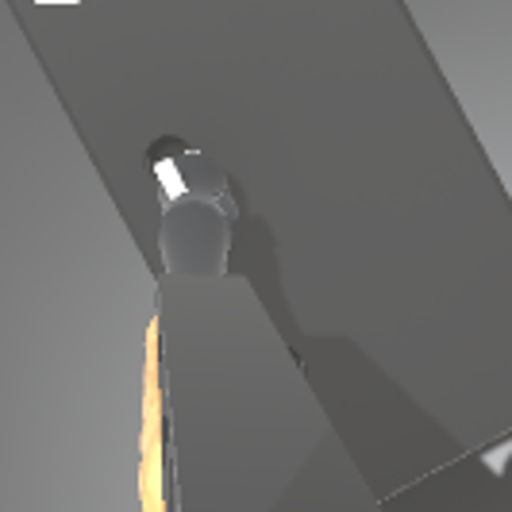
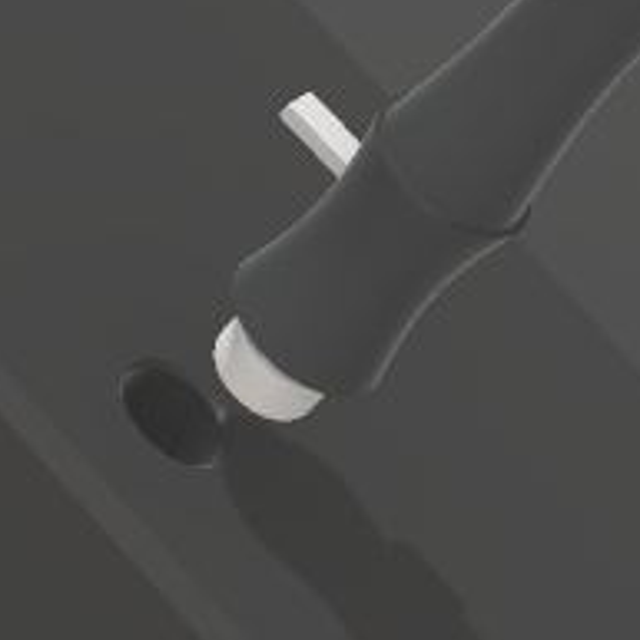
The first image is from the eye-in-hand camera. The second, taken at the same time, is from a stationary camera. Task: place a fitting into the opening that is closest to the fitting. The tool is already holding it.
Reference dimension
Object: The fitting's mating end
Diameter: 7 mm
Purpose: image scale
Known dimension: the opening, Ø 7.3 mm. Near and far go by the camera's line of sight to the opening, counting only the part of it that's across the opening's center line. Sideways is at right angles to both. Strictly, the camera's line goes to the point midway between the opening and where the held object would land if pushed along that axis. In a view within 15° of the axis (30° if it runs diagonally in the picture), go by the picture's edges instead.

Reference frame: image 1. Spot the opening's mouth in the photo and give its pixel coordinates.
[169, 160]

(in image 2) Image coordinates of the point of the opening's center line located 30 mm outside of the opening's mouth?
[487, 96]

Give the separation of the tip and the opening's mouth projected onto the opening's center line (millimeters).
4.3

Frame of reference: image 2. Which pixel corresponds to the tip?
[261, 375]

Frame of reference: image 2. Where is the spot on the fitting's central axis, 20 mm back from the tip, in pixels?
[452, 166]

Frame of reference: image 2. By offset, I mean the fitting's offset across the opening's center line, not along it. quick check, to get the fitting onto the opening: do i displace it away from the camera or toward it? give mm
toward the camera, 2.7 mm

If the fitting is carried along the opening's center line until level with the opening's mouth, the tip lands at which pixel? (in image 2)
[220, 417]

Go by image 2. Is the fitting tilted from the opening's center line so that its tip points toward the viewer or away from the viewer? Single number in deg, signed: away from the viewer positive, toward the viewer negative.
+3

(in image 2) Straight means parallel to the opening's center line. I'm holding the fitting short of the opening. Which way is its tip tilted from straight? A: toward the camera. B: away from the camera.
B

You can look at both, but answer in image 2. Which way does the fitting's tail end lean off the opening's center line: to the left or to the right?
left

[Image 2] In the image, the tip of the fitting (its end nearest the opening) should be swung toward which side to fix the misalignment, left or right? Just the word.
left

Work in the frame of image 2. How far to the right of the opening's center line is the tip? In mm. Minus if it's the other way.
+2.0

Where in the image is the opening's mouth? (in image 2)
[177, 412]

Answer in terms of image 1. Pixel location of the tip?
[192, 173]

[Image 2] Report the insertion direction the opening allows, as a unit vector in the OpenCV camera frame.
[-0.61, 0.62, 0.50]

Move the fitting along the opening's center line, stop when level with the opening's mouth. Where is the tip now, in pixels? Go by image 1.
[190, 161]

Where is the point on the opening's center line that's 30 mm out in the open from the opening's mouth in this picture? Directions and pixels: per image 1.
[181, 260]

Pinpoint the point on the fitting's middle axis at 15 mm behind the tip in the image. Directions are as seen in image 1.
[193, 221]
